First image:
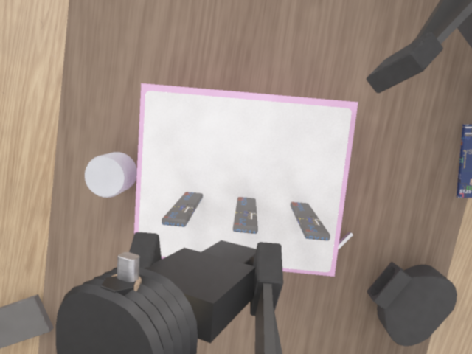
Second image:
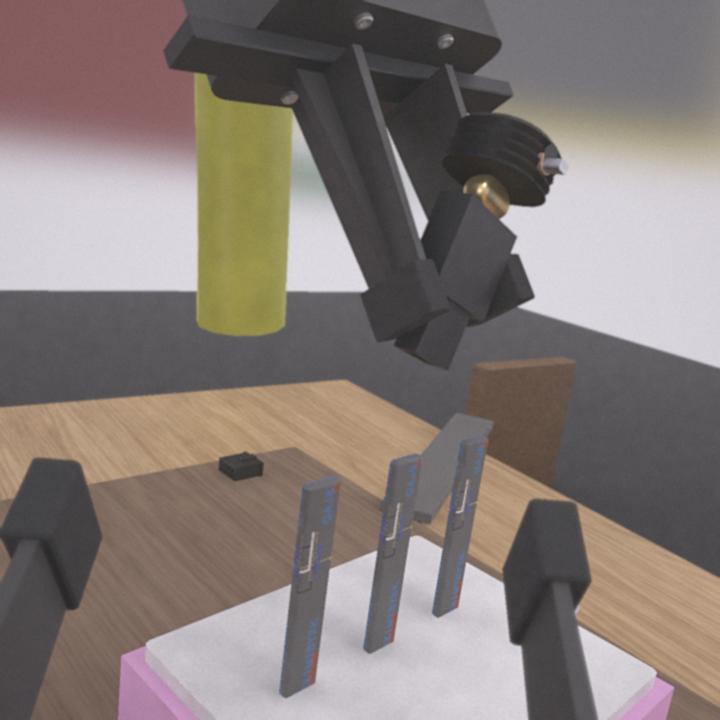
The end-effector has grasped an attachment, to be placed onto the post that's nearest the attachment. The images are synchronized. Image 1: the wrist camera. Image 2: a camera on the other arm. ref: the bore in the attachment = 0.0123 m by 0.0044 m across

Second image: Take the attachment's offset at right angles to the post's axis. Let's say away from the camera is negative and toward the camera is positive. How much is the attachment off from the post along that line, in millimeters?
-2.3 mm
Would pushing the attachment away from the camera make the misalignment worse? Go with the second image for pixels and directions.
Yes
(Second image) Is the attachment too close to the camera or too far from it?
Too far
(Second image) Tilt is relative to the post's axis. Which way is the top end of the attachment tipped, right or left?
It's tipped right.
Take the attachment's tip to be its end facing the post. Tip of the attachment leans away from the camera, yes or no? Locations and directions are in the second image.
No
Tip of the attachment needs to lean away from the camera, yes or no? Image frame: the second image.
Yes
